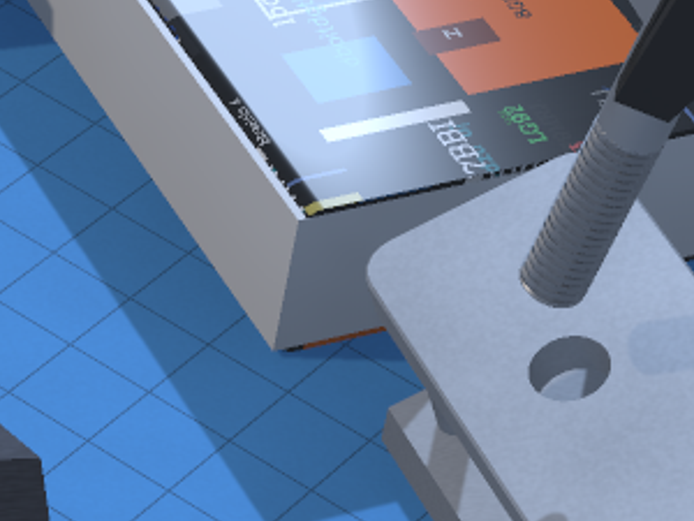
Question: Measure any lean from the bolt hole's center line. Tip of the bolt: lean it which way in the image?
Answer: Right
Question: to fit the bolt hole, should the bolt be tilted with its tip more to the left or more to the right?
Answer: right
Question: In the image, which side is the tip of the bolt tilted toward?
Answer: Left
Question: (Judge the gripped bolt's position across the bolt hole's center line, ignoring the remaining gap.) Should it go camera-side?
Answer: Yes.
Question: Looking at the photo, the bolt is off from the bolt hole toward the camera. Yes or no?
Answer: No
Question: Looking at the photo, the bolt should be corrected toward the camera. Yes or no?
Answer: Yes
